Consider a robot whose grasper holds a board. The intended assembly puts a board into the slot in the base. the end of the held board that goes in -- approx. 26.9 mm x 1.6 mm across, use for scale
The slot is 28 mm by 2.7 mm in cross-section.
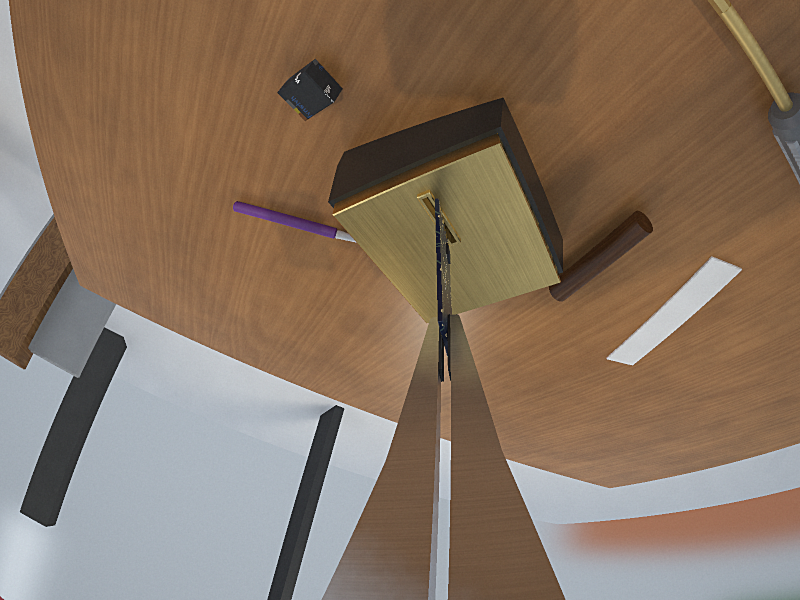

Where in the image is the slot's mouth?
[440, 221]

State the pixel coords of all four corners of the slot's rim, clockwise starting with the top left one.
[421, 199], [427, 196], [456, 241], [451, 243]

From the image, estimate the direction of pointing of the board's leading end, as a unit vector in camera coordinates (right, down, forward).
[0.04, -0.78, 0.63]

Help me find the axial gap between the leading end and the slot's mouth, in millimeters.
0.2 mm

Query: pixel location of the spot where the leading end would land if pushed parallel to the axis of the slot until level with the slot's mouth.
[442, 222]

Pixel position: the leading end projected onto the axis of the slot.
[440, 221]

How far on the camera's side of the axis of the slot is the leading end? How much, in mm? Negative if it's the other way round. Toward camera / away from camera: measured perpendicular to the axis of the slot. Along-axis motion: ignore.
-0.7

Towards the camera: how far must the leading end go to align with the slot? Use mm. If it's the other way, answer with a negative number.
0.7

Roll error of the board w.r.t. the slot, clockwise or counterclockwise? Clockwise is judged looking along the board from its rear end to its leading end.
clockwise

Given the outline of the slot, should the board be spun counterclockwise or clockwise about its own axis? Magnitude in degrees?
counterclockwise, 16.7 degrees

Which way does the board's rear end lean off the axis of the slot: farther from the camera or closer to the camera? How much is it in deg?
0.0 degrees

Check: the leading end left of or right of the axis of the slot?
right

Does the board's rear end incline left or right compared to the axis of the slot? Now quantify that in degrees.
0.0 degrees
